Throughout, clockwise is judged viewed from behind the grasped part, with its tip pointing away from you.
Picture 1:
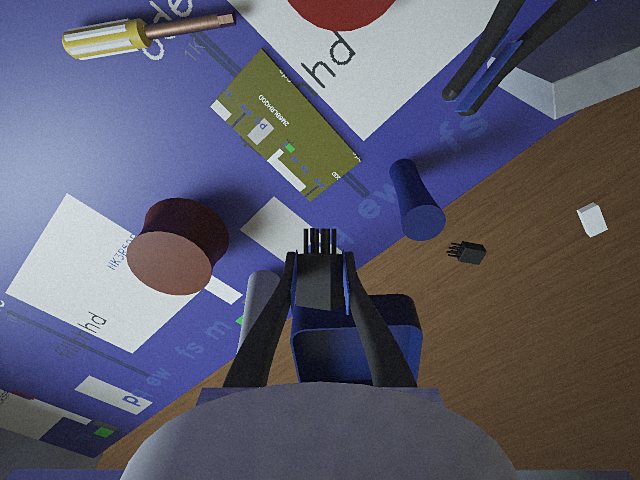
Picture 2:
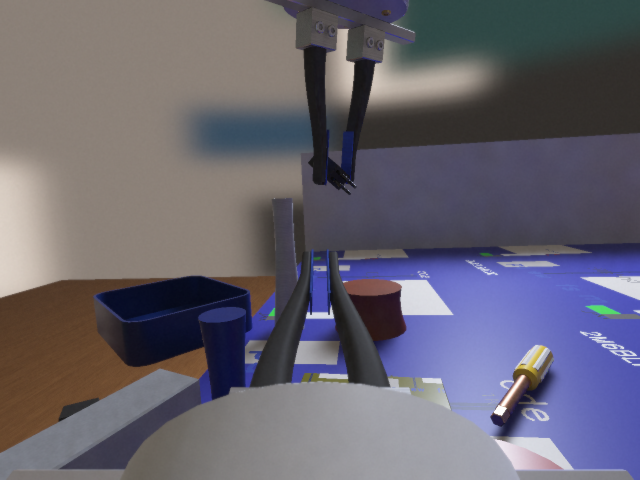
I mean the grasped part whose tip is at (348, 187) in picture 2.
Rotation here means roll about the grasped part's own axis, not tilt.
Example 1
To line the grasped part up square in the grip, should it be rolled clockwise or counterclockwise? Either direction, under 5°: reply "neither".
clockwise

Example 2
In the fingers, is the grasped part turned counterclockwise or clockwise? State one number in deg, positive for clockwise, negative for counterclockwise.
-31
